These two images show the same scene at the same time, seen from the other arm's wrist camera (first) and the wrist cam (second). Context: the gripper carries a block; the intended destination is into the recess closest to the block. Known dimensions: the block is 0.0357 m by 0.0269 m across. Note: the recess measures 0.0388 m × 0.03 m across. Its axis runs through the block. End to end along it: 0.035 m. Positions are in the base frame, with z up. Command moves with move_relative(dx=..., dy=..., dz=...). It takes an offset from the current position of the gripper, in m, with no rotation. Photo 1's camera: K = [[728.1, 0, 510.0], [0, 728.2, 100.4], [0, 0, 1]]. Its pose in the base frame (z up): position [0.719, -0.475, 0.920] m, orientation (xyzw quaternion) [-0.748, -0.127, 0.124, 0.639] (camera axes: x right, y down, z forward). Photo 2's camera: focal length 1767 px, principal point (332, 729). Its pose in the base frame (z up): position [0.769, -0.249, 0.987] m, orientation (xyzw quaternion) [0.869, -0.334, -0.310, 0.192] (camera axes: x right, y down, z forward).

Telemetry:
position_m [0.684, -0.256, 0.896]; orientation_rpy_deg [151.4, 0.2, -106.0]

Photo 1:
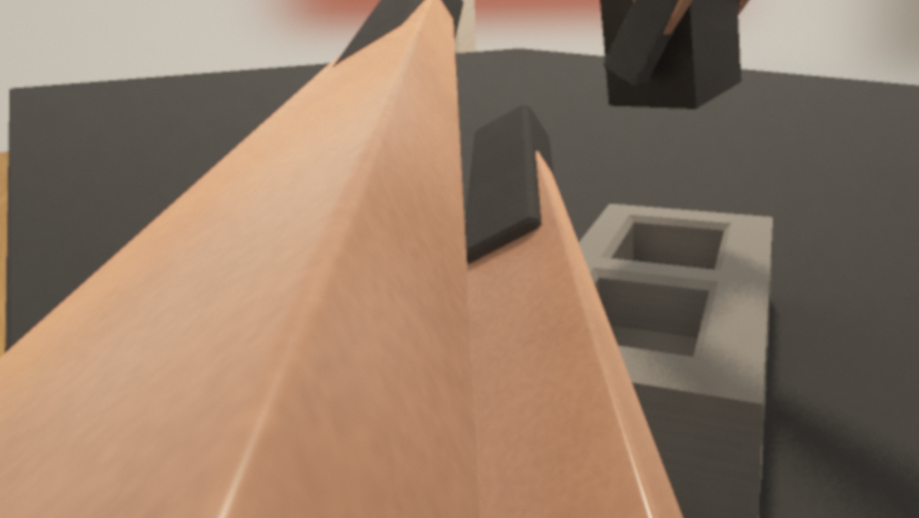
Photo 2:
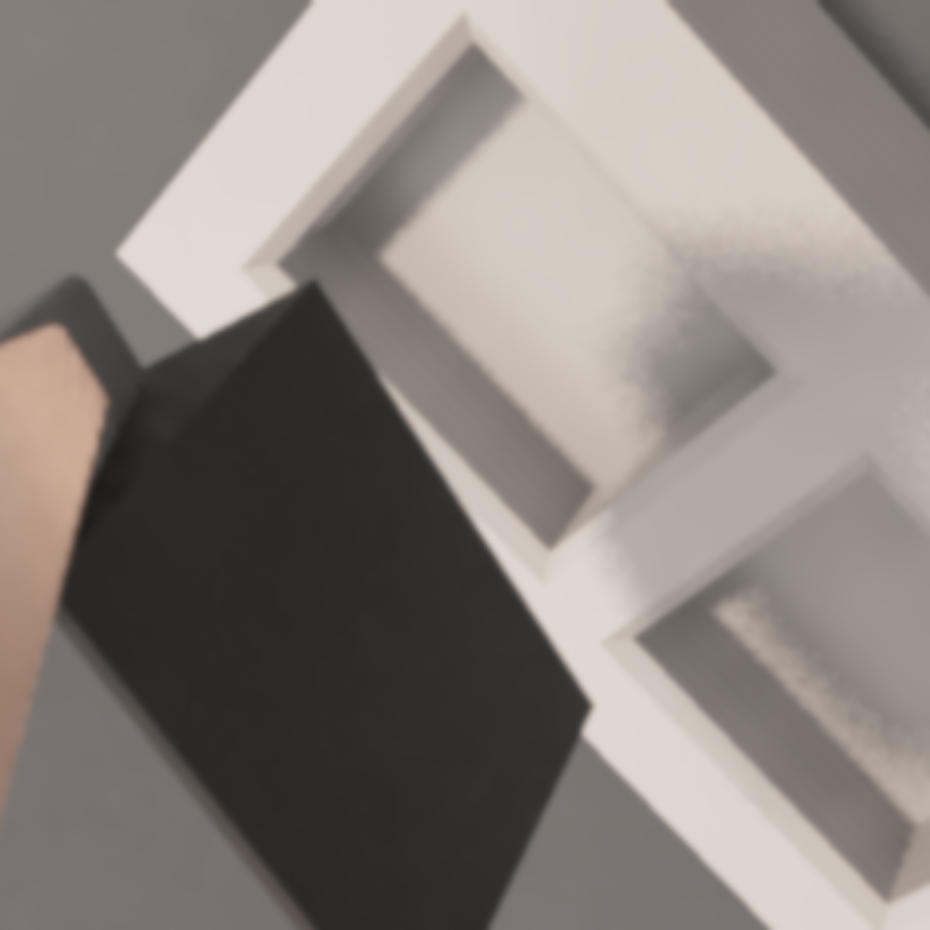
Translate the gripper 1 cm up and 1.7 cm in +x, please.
move_relative(dx=0.017, dy=0.000, dz=0.010)
